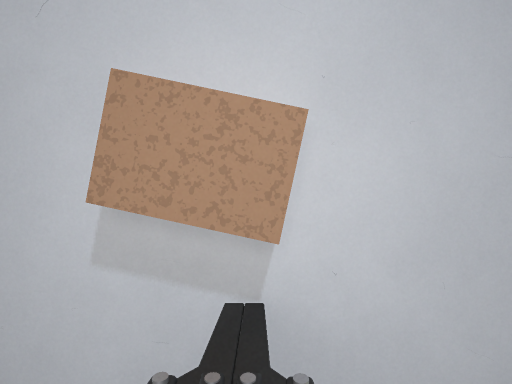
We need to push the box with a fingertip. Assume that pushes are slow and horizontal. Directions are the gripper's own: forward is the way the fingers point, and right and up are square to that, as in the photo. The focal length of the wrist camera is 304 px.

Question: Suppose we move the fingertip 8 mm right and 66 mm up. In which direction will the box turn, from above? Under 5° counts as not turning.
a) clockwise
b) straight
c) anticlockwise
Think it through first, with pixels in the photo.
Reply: The push goes from (244, 316) to (260, 182).
In the photo, it goes mostly up.
The center of mass is at (200, 158).
The push's line passes right of the center of mass.
Pushing up, right of the center of mass, turns it counterclockwise.
Answer: c
